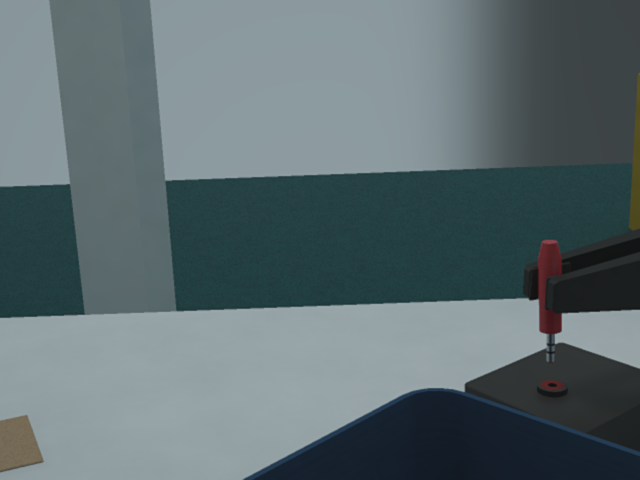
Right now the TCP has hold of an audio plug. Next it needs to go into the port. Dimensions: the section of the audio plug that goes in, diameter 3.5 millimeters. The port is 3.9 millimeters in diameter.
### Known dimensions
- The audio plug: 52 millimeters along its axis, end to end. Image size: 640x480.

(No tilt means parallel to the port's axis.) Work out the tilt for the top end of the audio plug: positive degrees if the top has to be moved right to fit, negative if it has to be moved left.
+2°
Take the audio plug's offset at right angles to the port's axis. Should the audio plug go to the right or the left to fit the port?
It should go to the right.
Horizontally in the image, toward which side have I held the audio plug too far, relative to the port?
The left.
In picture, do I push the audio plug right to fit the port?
Yes
